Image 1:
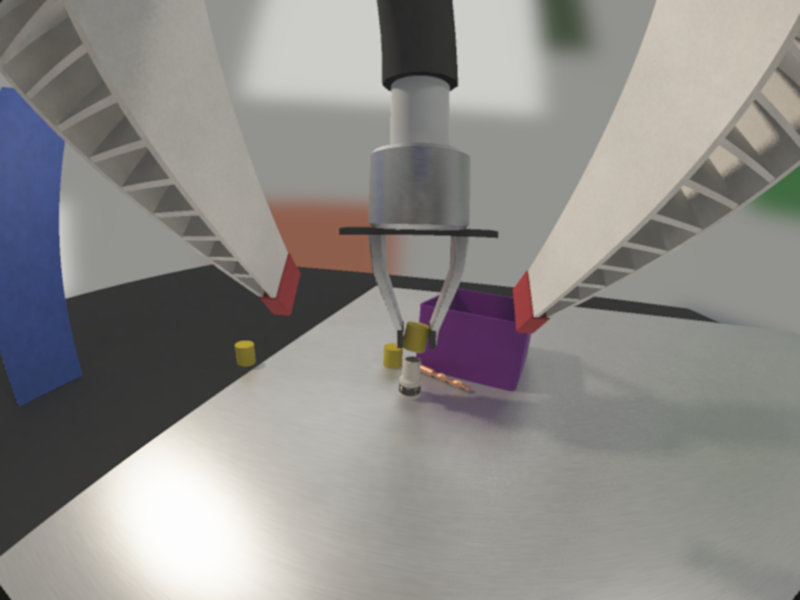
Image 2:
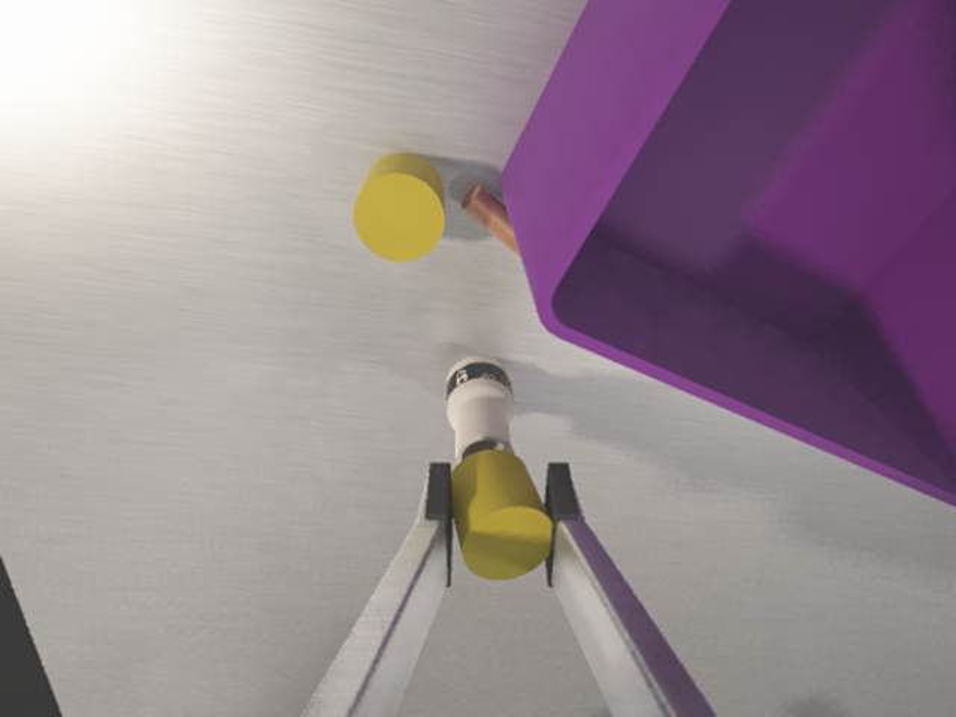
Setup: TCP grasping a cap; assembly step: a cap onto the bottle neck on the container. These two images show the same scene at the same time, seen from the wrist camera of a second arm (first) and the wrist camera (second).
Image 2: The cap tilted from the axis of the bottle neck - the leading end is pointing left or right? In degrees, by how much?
Left, 9°
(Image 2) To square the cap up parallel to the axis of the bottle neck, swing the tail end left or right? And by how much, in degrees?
Left, 9°
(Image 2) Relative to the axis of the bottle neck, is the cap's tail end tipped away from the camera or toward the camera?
Toward
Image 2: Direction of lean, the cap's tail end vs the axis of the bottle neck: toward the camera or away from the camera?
Toward
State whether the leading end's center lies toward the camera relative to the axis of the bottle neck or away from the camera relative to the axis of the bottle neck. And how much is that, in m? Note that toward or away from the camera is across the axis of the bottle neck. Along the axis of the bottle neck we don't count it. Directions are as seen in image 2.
Toward, 0.0008 m
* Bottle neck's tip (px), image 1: (412, 359)
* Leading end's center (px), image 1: (413, 348)
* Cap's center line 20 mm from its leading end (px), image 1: (418, 327)
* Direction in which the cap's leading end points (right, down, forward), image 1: [-0.22, 0.97, 0.13]
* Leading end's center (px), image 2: (487, 483)
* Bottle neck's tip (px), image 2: (485, 458)
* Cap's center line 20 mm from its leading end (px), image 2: (506, 537)
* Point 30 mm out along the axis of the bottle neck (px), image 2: (492, 544)
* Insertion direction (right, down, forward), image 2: [-0.05, -0.52, 0.85]
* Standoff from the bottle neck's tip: 0.0107 m
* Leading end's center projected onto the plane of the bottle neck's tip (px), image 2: (485, 456)
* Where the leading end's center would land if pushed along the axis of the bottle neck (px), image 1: (412, 359)
